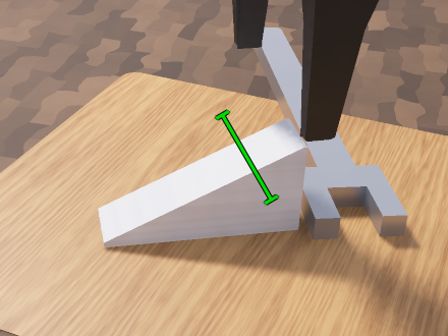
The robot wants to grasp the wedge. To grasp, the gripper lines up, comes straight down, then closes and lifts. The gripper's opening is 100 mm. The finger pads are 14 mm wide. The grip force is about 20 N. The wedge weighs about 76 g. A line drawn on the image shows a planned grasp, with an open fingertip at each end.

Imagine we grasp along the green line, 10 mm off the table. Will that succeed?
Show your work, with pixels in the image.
Open fingertips: (222, 114) and (271, 199)
Way in: a finger hits the wedge at (289, 136).
Answer: No
